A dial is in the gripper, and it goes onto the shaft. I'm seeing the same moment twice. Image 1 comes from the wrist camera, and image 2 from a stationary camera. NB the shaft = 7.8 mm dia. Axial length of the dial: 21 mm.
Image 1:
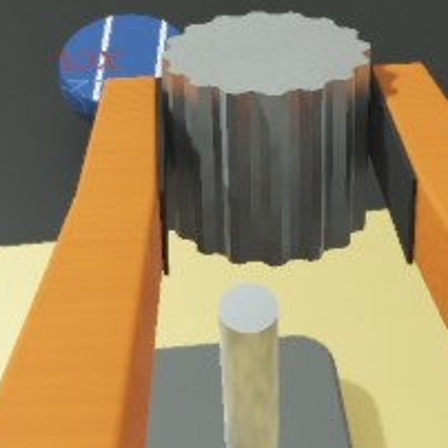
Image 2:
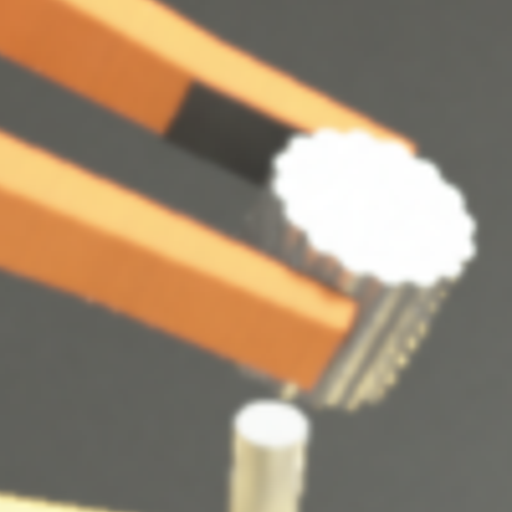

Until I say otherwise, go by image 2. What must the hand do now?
Swing the dial's tail end 19° to the left and 5° away from the viewer, pivoting on its bottom. Move the dial 2 mm to the left and 3 mm away from the viewer. Then slide it straight on.
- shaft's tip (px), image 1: (248, 307)
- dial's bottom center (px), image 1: (267, 211)
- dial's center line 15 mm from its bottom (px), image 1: (265, 99)
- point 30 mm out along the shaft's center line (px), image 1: (243, 149)
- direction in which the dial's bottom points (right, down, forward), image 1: [0.05, 0.91, 0.42]
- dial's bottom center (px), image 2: (299, 334)
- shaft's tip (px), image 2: (271, 424)
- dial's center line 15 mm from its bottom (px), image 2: (352, 244)
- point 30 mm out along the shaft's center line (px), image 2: (291, 215)
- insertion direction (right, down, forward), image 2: [0.04, 0.78, 0.62]
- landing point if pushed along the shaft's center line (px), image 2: (289, 442)
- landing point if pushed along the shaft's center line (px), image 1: (267, 288)
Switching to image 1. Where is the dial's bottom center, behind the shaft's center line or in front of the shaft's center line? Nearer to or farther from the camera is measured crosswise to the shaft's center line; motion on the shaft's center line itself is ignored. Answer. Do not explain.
behind
